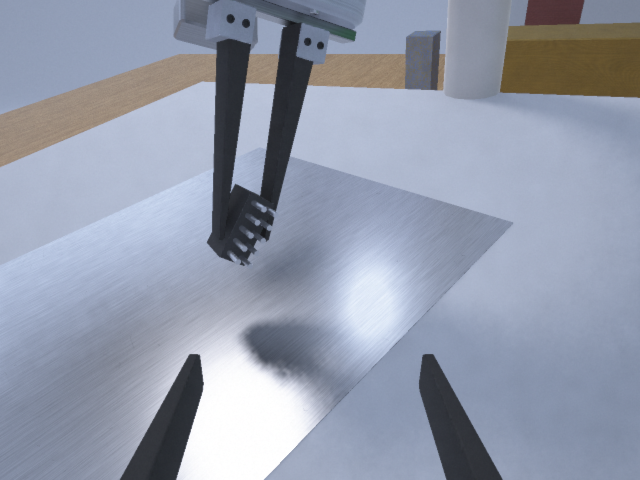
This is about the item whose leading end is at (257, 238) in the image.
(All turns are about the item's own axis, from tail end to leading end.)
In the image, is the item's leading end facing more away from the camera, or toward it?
toward
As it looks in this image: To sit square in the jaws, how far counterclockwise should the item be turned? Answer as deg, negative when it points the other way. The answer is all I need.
+19.1
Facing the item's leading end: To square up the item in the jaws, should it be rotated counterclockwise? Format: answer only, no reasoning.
yes
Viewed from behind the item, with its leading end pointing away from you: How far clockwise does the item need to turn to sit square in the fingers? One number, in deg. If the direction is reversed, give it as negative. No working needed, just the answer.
+19.1
